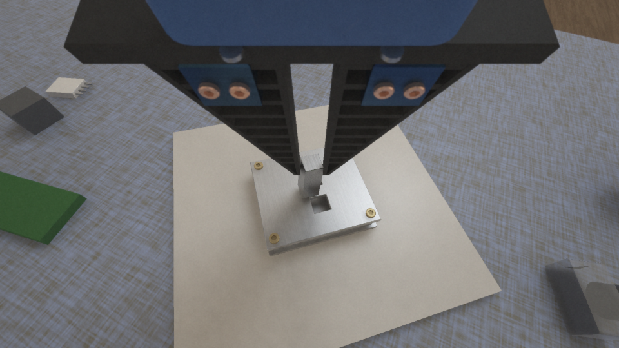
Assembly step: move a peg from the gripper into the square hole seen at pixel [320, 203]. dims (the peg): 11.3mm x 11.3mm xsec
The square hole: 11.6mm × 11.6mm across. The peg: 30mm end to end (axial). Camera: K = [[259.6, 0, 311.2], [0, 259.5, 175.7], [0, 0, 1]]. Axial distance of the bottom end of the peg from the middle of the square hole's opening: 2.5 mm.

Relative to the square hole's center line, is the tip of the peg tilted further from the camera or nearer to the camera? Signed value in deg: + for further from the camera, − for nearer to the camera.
-3
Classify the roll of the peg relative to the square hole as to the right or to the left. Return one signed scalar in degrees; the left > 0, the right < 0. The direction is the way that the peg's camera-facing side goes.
-1
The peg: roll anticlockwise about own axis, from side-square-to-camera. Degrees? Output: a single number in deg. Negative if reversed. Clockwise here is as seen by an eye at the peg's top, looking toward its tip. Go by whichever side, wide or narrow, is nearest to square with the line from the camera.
24
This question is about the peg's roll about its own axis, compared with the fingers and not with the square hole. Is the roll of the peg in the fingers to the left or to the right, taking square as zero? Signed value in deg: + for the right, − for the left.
17
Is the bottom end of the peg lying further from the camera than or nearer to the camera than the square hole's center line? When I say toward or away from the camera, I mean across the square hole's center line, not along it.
Further
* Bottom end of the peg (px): [307, 190]
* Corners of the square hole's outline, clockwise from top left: [309, 198], [326, 194], [331, 209], [314, 213]
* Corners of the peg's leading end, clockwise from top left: [297, 184], [313, 181], [318, 195], [302, 198]
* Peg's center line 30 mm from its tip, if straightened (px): [308, 164]
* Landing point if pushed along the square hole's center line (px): [307, 191]
